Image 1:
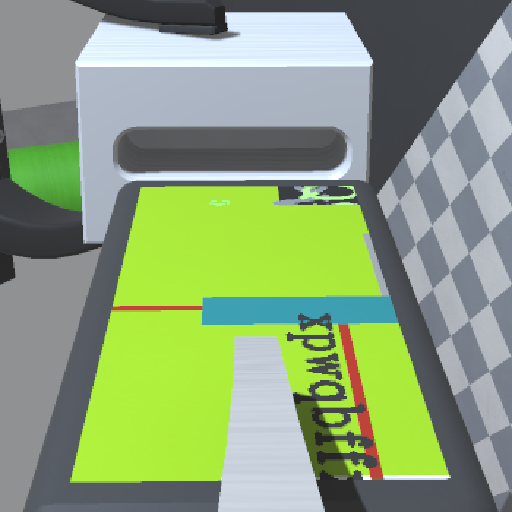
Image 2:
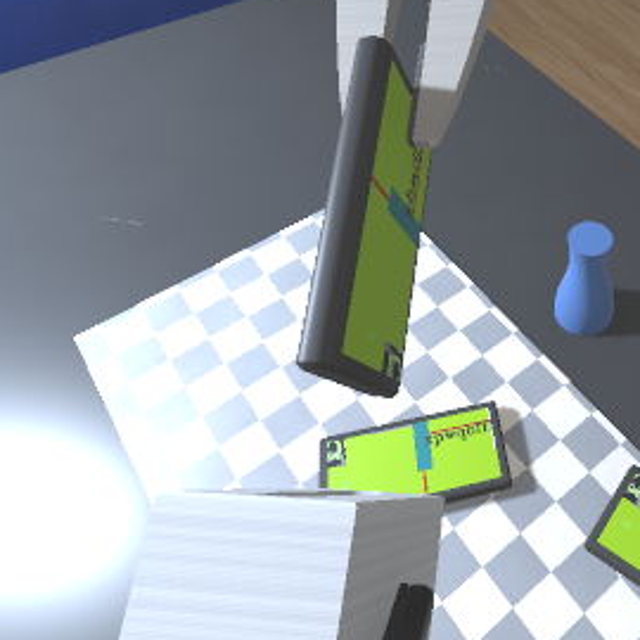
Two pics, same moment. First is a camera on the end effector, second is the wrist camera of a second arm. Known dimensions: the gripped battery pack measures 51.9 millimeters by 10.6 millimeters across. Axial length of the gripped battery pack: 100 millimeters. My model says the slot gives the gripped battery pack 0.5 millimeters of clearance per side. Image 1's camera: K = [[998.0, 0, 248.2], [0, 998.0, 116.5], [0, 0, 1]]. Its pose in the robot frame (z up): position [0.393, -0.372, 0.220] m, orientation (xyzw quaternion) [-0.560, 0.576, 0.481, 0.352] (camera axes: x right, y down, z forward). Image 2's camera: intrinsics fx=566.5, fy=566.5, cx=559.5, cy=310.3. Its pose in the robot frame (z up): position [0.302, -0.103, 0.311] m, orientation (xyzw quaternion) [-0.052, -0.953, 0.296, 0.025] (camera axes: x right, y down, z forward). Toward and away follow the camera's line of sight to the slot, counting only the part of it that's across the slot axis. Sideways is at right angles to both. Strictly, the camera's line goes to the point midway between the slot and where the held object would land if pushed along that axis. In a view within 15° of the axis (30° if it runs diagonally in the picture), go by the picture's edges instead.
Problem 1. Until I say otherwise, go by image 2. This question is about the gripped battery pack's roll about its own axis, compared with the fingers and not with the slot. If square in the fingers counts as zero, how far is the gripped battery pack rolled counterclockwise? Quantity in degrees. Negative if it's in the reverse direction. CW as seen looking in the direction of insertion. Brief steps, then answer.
Across its tip, its midline runs from [340, 384] to [366, 386]
Square in the fingers, that would run from [340, 384] to [366, 386]
So it's rolled about 0°
=> 0
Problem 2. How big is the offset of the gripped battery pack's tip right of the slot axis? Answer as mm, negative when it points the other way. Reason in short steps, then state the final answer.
Tip at [353, 385], slot at [330, 493]
Gap along the axis ≈ 29.3 mm
Pushed straight in, it lands at [335, 492]
Its miss has a component of 4.9 px right
Scale that way ≈ 3.96 px/mm
Offset = 4.9 / 3.96 = 1.2 mm
=> +1.2
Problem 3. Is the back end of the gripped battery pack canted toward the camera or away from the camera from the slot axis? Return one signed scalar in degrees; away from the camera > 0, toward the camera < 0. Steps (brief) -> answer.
If it were straight, the gripped battery pack would be seen about 98° from end-on
It's seen about 98° from end-on
Its back end leans 98 - 98 = 0°
=> 0
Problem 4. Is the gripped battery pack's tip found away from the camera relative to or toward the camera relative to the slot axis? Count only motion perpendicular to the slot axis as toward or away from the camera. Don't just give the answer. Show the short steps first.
Image 2: tip at [353, 385], slot at [330, 493]
Image 1: tip at [246, 202], slot at [232, 154]
Let g be the gap along the axis, d the offset away from image 2's camera, and s the offset to the right in image 2
s ≈ 1.2 mm
In image 2 it looks 29.4 mm out along the axis: 1.0 g + 0.04 d = 29.4
In image 1 it looks 2.8 mm across the axis (right is positive): 0.91 d + 0.42 s = 2.8
Solving: g = 29.3 mm, d = 2.5 mm
=> Away
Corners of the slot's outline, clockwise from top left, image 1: [116, 131], [348, 130], [346, 177], [118, 178]
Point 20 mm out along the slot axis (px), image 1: [232, 185]
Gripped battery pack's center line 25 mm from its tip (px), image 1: [249, 254]
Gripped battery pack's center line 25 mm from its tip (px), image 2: [366, 302]
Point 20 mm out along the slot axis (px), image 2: [343, 417]
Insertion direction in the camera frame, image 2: [-0.06, 0.96, -0.29]
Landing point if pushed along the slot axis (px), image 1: [244, 154]
